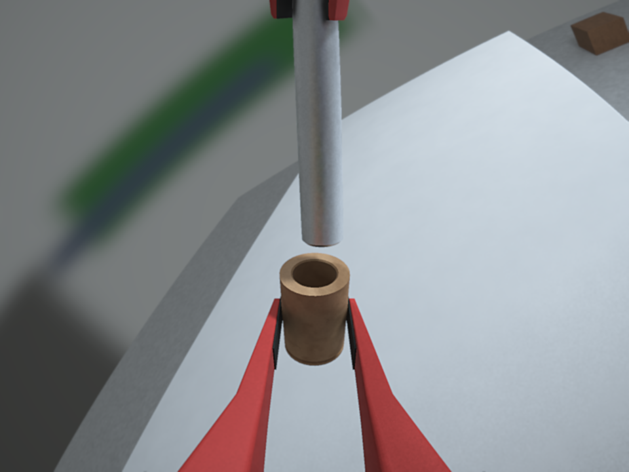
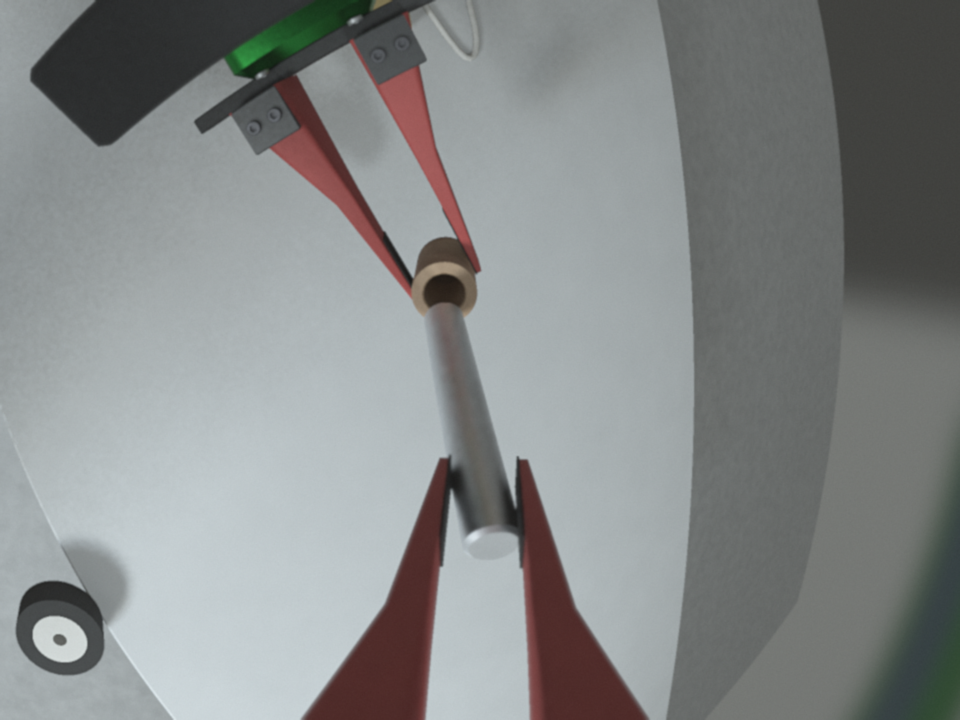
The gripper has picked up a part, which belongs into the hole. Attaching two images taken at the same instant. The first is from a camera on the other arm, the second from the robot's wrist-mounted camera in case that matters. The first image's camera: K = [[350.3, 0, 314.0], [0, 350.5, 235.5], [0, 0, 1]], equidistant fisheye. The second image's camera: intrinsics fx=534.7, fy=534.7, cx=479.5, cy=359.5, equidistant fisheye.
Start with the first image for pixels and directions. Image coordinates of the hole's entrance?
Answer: (314, 272)
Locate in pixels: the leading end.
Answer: (322, 241)
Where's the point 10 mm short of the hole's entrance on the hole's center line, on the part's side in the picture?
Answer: (314, 247)
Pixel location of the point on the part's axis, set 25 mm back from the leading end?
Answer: (320, 165)
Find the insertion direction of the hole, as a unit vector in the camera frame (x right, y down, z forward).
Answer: [0.00, 0.85, 0.52]
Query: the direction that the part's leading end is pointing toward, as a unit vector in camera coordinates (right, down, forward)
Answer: [0.03, 0.94, 0.33]
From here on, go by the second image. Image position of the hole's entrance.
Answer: (444, 293)
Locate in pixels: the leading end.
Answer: (443, 317)
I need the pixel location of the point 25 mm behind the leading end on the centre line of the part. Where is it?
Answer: (452, 361)
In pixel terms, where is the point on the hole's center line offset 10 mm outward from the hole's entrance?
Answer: (444, 304)
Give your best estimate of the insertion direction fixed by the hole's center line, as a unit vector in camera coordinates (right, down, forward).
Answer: [-0.05, -0.47, 0.88]
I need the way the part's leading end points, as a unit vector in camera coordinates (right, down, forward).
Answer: [-0.17, -0.61, 0.78]
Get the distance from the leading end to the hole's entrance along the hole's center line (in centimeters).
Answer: 0.95
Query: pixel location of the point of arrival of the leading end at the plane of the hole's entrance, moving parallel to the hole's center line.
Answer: (443, 307)
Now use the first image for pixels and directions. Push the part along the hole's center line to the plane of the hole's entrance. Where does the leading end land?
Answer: (322, 264)
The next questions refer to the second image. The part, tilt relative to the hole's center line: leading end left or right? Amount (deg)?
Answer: 8° left
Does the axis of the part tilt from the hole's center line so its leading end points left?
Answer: yes
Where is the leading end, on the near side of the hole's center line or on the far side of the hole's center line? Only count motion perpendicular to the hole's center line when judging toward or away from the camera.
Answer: far side
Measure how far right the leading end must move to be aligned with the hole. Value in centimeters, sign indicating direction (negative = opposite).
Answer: 0.01
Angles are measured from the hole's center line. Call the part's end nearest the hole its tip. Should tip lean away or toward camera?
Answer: away
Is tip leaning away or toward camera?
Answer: toward
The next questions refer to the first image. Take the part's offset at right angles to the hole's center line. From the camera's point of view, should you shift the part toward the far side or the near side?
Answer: The near side
